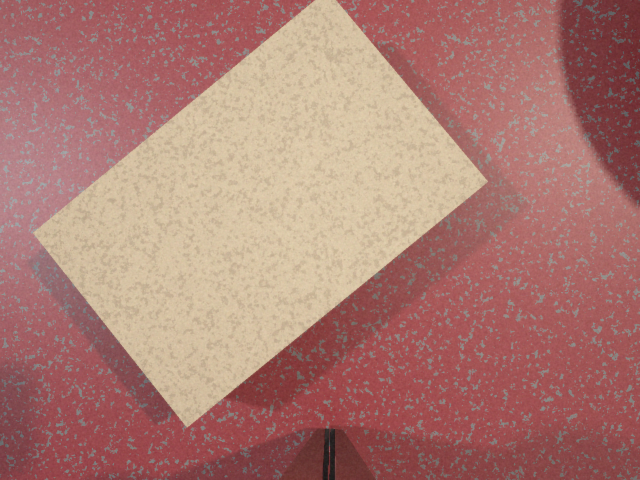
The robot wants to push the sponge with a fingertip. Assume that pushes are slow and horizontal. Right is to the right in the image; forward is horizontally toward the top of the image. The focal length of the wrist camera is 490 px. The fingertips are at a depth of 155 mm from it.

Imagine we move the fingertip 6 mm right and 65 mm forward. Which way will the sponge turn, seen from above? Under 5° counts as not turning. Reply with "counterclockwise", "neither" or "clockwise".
counterclockwise
